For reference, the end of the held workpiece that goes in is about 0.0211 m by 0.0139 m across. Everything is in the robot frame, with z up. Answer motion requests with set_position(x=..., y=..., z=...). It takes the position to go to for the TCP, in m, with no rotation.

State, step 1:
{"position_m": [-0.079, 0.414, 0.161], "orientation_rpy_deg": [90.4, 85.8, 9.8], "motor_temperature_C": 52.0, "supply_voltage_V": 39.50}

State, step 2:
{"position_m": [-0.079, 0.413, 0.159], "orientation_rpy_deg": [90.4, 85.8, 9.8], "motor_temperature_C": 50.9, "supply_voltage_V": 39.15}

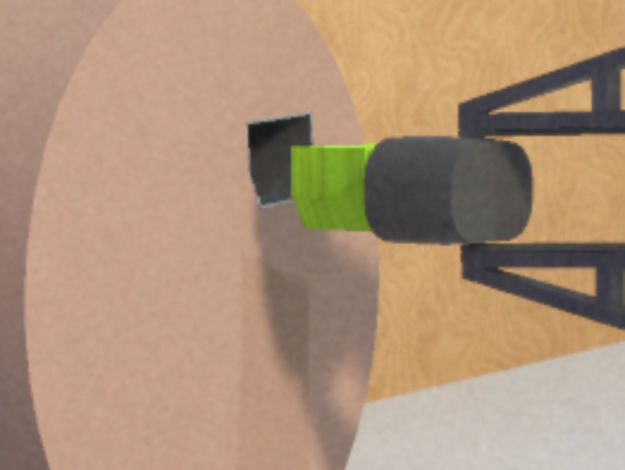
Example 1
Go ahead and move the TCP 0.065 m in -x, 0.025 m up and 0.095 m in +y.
set_position(x=-0.144, y=0.508, z=0.184)

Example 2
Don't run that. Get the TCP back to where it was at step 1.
set_position(x=-0.079, y=0.414, z=0.161)

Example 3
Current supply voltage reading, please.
39.15 V
